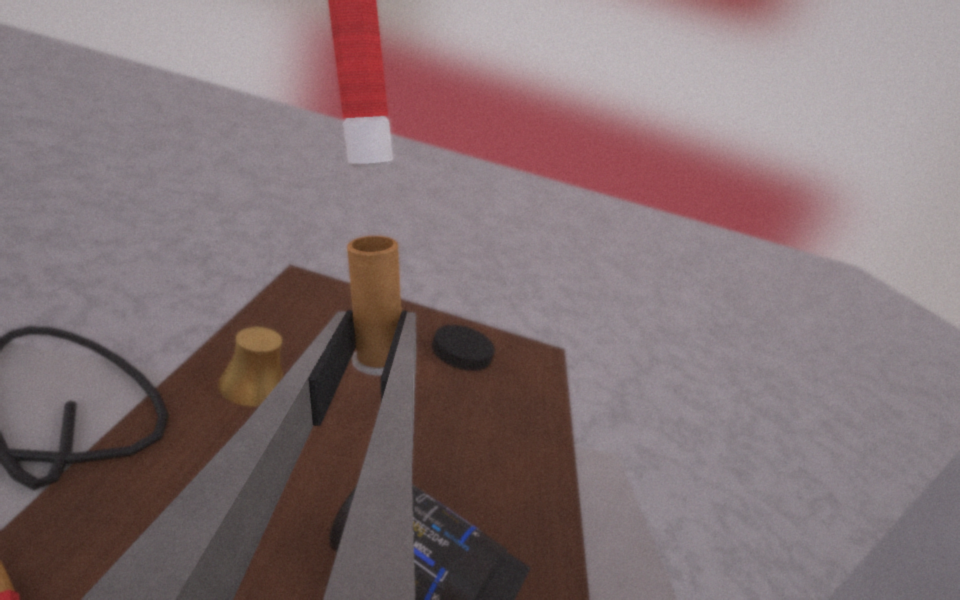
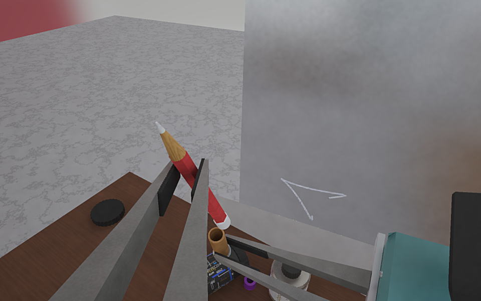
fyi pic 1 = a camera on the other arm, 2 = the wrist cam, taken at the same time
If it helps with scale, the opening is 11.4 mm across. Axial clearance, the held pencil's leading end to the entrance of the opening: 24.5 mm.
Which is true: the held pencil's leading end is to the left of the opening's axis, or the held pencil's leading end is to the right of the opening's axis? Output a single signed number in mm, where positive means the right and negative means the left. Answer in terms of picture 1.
1
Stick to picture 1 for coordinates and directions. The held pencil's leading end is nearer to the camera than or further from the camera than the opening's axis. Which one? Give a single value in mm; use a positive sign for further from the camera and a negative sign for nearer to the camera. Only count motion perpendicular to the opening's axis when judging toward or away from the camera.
-10
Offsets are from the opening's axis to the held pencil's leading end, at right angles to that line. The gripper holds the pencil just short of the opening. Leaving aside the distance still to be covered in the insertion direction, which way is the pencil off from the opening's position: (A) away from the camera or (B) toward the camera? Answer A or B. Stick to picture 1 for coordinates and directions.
B
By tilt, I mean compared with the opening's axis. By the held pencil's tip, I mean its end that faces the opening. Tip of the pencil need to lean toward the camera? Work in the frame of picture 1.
No
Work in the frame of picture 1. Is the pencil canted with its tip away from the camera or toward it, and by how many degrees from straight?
Tip toward the camera, 9°
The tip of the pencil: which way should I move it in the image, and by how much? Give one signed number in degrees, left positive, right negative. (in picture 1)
3°
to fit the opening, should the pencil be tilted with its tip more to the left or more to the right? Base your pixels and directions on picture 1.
left
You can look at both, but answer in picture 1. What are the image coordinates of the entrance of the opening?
(372, 244)
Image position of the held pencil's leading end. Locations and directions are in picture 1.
(371, 165)
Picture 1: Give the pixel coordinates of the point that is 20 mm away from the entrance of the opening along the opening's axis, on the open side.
(367, 172)
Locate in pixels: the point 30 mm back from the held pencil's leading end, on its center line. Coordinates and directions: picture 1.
(355, 29)
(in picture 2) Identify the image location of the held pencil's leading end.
(224, 223)
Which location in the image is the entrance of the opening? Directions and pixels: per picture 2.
(216, 234)
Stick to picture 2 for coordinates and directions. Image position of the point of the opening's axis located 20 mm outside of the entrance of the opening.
(212, 224)
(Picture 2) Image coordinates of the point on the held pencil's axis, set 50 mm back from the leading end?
(201, 190)
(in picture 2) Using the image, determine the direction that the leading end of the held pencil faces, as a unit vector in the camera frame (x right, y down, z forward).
[0.24, 0.62, 0.75]
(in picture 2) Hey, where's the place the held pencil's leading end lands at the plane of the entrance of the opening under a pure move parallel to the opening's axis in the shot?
(227, 236)
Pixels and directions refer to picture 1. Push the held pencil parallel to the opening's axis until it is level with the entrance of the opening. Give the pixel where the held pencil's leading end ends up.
(377, 257)
